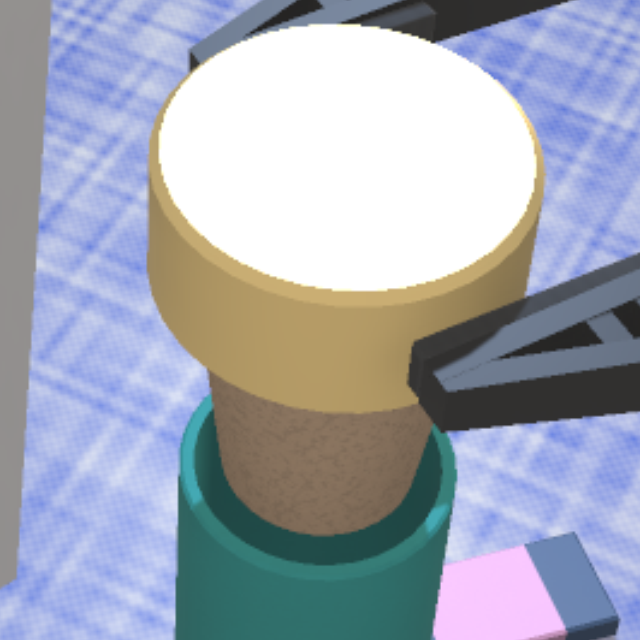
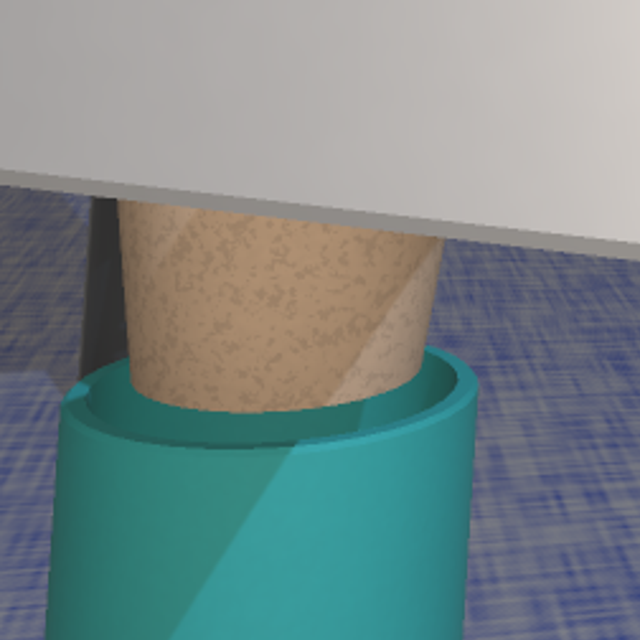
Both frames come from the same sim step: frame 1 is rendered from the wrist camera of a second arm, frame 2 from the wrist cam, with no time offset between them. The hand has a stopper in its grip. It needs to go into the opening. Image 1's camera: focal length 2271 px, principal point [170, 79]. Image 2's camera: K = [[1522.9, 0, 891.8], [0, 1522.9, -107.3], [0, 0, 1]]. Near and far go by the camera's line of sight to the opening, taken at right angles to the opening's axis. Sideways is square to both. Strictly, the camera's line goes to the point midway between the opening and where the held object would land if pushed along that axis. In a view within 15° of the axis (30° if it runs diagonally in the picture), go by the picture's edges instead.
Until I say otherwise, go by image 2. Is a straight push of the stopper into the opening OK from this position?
Yes. It's lined up and straight, so slide it straight in.
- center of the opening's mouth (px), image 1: [317, 461]
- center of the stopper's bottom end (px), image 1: [318, 454]
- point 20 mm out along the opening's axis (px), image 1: [329, 338]
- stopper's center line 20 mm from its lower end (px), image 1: [329, 331]
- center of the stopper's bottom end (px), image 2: [280, 368]
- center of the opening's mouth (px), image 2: [279, 383]
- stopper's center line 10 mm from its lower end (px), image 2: [288, 238]
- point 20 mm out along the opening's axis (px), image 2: [296, 123]
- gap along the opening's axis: 1.1 mm
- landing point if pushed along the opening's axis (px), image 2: [279, 383]
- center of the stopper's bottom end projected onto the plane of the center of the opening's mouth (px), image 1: [317, 461]
